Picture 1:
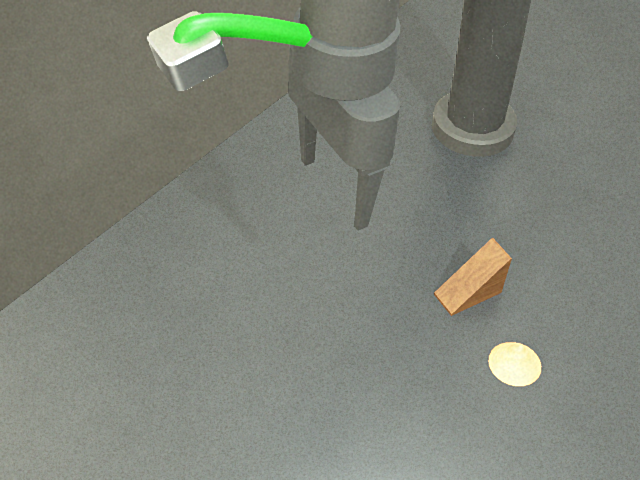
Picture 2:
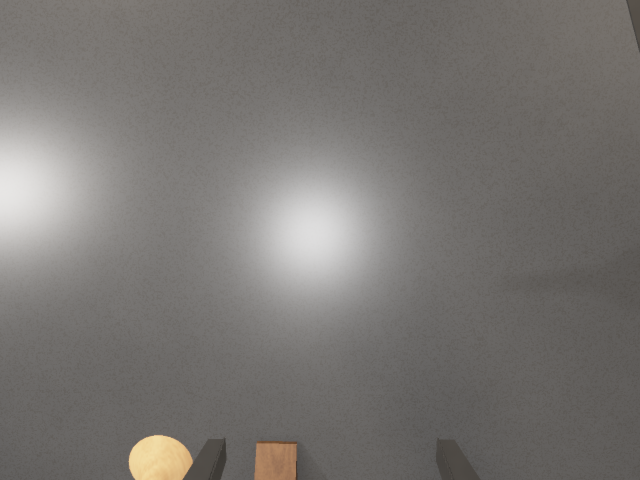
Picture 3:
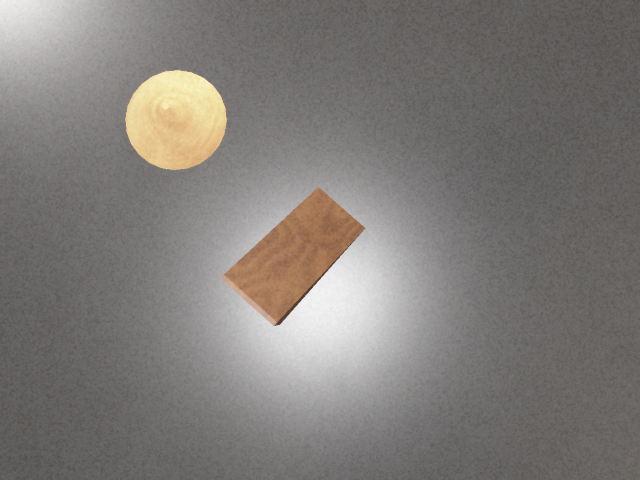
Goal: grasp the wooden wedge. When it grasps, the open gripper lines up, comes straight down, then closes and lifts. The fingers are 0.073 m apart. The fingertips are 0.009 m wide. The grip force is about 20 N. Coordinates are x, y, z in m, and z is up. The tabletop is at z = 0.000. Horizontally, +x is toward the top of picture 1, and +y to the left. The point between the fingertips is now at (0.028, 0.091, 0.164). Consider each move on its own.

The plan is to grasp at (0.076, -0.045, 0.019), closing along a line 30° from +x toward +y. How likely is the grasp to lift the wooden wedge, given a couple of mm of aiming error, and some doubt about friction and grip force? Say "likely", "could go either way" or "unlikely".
likely

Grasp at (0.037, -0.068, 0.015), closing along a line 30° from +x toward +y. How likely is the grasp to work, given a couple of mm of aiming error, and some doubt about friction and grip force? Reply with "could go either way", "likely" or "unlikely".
unlikely

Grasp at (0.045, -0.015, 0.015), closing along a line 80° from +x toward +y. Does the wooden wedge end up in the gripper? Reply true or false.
false

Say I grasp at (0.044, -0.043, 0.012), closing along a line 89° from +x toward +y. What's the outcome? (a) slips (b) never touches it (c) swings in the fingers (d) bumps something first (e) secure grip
a

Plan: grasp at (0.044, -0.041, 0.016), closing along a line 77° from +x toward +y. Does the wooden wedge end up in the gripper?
No.

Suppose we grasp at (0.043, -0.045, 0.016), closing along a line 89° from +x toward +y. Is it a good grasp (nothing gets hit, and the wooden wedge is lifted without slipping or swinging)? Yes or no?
No

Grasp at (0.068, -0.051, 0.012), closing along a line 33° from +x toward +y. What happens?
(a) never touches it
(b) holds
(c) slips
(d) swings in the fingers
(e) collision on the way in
b

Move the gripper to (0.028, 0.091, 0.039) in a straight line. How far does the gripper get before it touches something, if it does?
All the way

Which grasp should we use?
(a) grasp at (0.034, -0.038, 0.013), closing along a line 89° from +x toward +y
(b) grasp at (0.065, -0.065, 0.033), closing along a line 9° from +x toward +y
(b)

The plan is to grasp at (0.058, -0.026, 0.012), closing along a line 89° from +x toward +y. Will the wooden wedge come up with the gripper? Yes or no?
No

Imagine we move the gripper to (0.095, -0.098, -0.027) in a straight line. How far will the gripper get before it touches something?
About 0.238 m

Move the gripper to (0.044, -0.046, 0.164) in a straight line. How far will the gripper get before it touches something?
All the way
